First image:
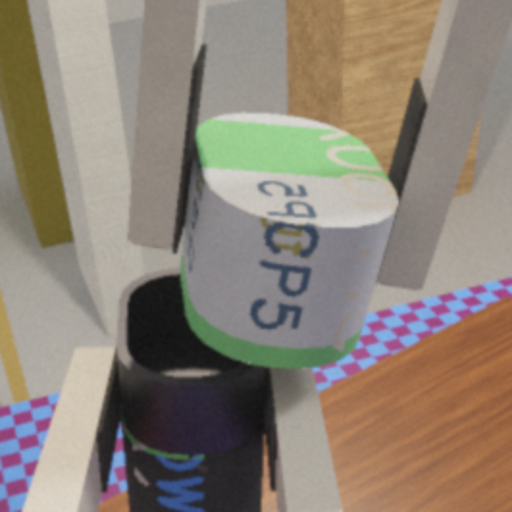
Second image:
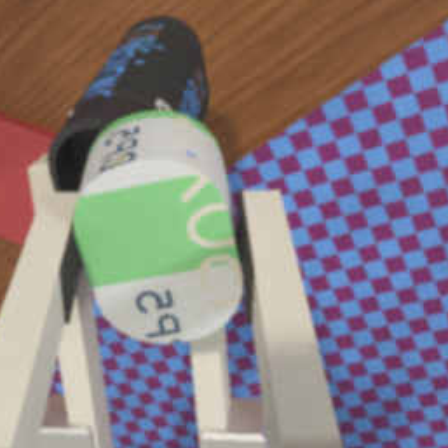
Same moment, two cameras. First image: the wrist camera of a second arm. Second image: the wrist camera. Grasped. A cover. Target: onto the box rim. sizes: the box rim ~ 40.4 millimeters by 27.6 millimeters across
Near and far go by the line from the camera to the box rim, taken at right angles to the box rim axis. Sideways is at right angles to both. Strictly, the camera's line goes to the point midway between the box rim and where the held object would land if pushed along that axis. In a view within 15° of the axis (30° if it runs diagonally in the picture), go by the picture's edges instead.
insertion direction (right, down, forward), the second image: [0.16, -0.48, 0.86]

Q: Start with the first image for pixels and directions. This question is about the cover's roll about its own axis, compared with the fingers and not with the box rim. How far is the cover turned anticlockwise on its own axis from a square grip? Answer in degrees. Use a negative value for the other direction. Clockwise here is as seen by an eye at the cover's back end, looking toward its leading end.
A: 12
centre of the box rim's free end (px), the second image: (108, 194)
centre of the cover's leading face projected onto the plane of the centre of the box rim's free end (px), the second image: (165, 189)

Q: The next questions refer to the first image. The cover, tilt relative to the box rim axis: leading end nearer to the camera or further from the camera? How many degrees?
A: 0°
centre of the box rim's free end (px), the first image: (189, 320)
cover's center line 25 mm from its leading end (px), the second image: (159, 253)

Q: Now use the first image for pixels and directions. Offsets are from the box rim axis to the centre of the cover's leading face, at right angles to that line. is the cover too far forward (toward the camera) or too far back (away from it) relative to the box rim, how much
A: too far back, 1.0 mm

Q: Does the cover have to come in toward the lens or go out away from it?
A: in
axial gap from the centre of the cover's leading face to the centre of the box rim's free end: 4.6 mm
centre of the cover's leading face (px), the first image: (266, 297)
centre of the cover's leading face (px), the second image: (162, 198)
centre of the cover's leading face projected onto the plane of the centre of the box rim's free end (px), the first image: (265, 317)

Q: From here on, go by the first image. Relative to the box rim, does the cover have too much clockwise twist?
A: No.

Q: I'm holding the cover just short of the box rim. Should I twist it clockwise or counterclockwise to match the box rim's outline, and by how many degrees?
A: Clockwise, 2 degrees.
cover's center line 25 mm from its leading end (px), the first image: (290, 173)

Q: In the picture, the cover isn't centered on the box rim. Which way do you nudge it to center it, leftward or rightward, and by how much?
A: Leftward, 14.5 mm

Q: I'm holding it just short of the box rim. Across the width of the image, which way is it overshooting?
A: To the right.
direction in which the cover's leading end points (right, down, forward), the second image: [0.03, -0.47, 0.88]

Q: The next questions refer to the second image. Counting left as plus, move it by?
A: 12.5 mm
